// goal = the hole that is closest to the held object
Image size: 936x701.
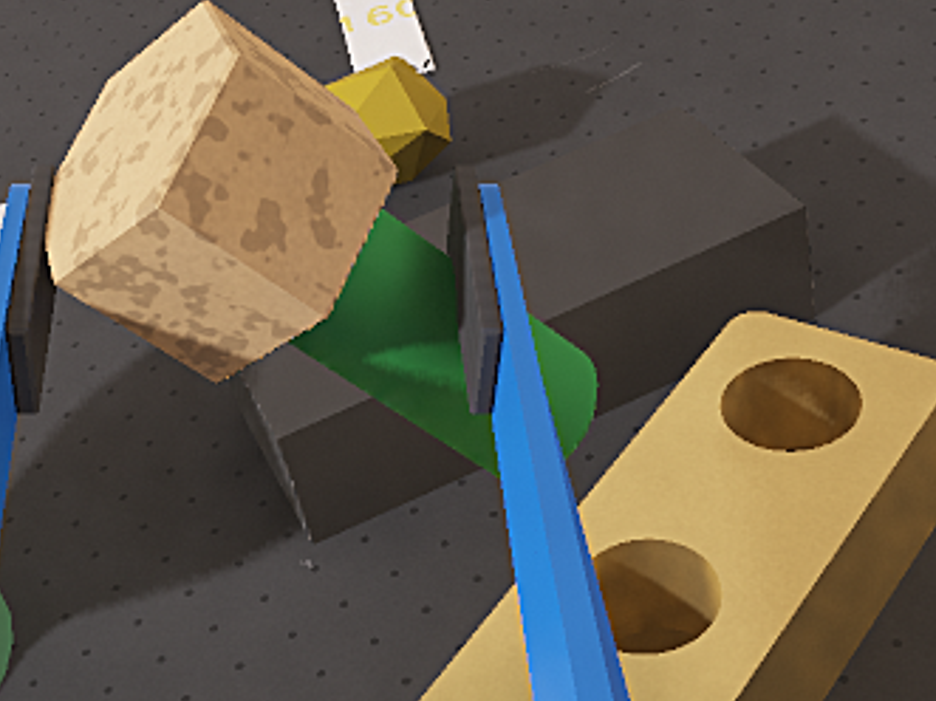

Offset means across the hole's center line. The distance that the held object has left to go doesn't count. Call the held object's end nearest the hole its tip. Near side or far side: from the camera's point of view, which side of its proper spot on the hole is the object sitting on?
Far side

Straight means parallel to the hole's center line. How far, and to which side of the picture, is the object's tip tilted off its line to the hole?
33.8° to the right

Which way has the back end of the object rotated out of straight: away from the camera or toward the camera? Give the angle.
Toward the camera, 4.5°

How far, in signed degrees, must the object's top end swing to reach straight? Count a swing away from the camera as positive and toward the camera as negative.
+4.5°

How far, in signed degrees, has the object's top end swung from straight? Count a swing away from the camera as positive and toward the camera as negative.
-4.5°

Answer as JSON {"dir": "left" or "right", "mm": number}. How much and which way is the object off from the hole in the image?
{"dir": "left", "mm": 7.1}

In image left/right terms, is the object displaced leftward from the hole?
Yes
